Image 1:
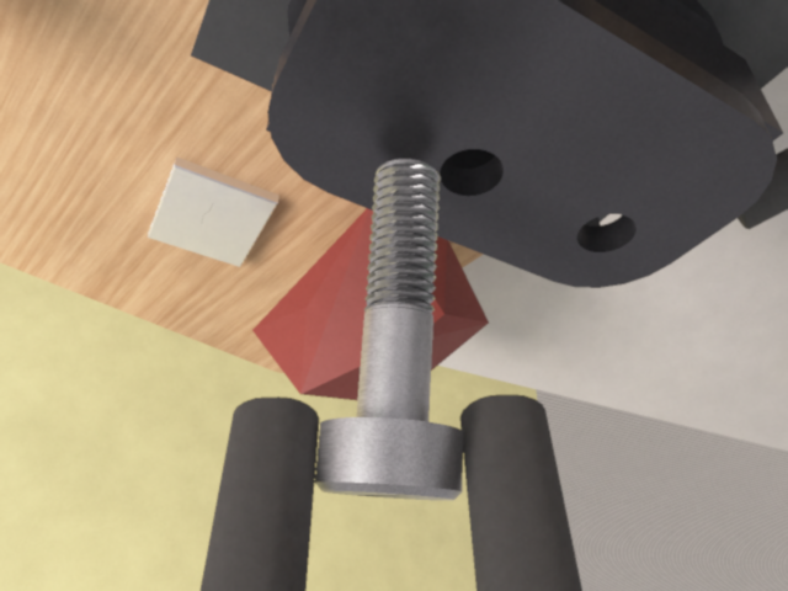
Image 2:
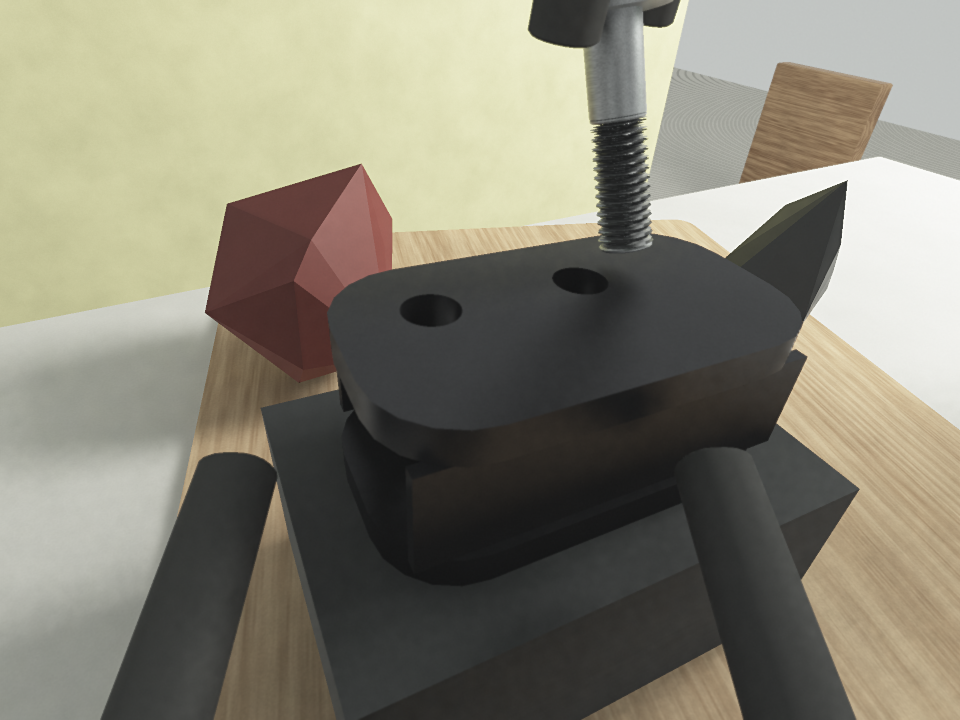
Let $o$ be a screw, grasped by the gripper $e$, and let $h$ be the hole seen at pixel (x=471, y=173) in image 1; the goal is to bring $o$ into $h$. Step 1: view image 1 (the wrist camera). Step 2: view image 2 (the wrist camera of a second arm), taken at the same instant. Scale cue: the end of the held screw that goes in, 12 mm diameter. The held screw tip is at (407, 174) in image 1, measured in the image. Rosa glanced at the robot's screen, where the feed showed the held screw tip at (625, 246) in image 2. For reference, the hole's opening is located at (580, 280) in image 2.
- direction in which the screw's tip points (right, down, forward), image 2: [0.16, 0.90, 0.40]
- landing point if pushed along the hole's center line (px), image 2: (621, 266)
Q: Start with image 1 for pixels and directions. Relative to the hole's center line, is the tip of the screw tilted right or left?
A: right
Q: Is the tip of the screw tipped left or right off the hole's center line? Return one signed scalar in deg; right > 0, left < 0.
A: 4
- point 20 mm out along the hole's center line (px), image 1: (478, 253)
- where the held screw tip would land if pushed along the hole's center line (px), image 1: (407, 155)
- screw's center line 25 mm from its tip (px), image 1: (399, 304)
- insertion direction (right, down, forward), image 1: [0.01, -0.81, 0.59]
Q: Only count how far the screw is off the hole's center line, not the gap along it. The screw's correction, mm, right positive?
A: 11.9 mm
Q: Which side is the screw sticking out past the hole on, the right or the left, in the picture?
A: left
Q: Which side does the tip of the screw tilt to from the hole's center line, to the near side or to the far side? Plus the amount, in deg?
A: 17° to the near side
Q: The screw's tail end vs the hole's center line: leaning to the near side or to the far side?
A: far side
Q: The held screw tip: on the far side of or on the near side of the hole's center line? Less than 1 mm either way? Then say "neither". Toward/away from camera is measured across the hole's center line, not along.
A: near side
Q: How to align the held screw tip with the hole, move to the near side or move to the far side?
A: far side
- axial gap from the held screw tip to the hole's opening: 5.0 mm
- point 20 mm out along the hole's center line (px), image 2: (596, 190)
